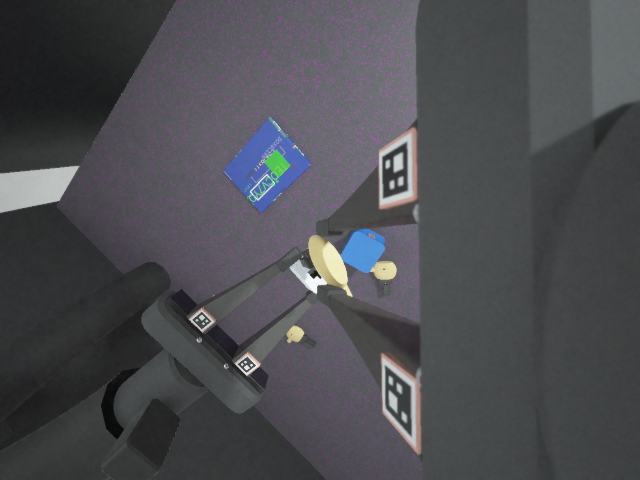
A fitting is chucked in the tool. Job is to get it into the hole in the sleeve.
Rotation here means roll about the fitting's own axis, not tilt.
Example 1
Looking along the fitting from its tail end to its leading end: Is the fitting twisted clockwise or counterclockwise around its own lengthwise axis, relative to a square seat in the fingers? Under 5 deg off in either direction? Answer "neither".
counterclockwise
